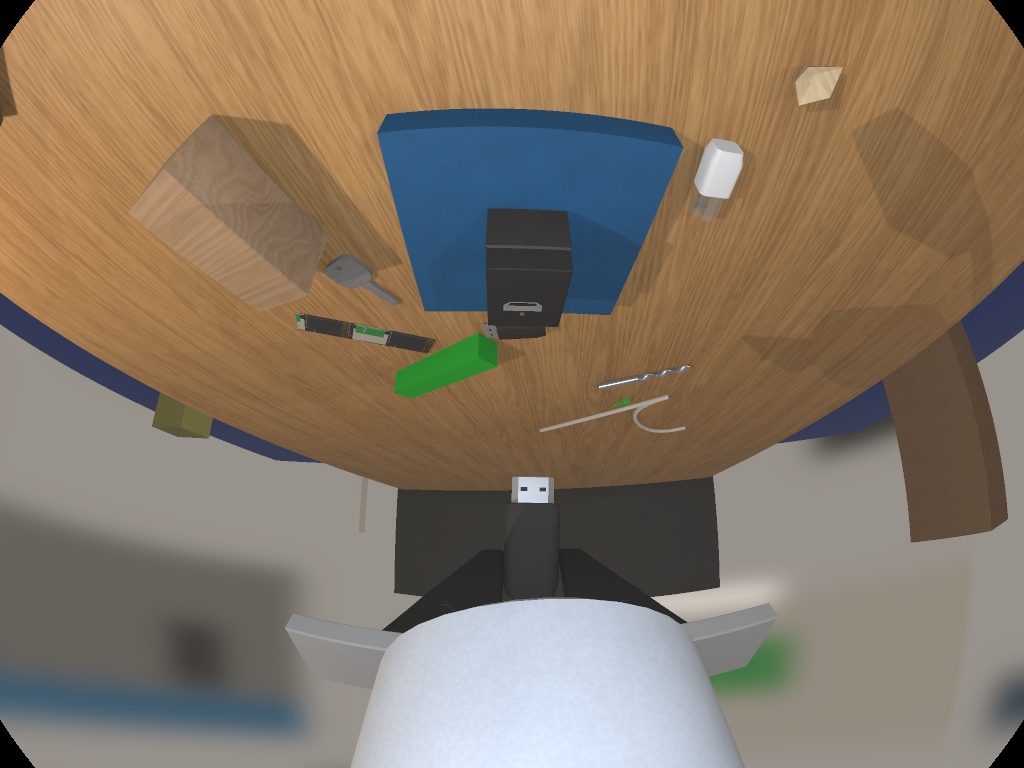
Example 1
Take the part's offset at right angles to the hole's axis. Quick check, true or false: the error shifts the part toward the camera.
True
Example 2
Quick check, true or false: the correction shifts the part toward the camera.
False
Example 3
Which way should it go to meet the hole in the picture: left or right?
Left
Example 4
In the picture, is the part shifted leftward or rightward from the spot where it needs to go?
It's shifted rightward.
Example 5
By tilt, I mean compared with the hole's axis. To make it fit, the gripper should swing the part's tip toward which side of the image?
Left
